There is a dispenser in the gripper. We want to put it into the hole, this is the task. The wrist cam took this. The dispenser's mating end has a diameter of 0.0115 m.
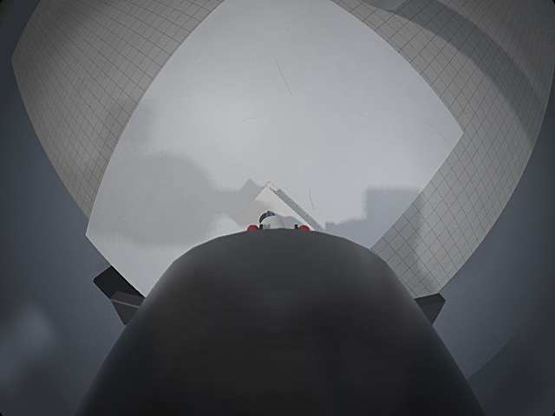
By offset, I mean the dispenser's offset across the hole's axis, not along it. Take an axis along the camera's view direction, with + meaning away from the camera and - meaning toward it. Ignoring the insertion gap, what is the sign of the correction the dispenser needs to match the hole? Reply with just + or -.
+

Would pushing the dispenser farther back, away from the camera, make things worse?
No

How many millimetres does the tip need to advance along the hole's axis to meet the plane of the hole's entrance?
Hard to tell at this size: roughly 0 to 12 mm. A closer look would settle it.

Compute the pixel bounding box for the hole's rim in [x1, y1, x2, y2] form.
[259, 212, 278, 230]

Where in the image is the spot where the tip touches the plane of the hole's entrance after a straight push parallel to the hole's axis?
(268, 211)

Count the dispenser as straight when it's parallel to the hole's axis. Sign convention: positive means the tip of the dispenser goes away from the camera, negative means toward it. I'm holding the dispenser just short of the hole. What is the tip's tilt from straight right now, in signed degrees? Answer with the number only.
-4

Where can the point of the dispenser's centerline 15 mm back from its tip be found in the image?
(270, 220)

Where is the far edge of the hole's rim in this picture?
(265, 229)

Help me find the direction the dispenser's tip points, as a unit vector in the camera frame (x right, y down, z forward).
[-0.14, -0.39, 0.91]

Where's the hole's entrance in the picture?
(268, 221)

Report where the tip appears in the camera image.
(268, 212)

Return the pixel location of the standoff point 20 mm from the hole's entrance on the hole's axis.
(266, 229)

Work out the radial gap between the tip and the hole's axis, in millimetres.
8.6
